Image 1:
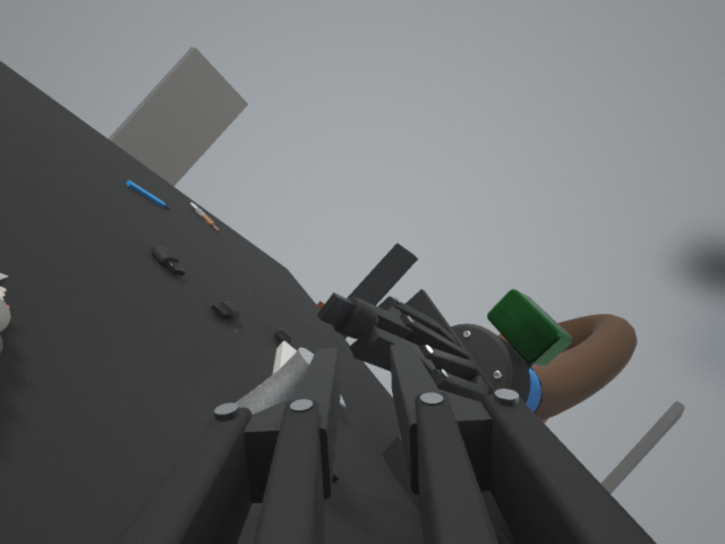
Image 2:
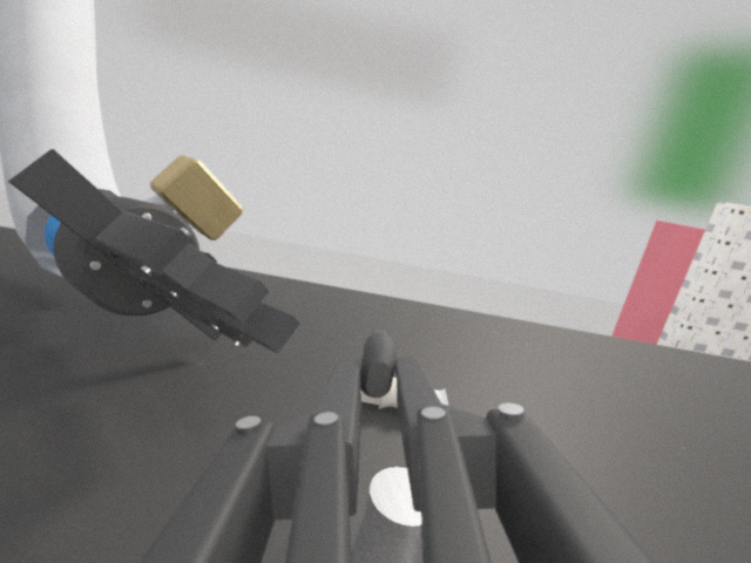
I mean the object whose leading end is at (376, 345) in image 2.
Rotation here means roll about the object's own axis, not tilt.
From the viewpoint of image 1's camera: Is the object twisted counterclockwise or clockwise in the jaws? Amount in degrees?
13 degrees counterclockwise
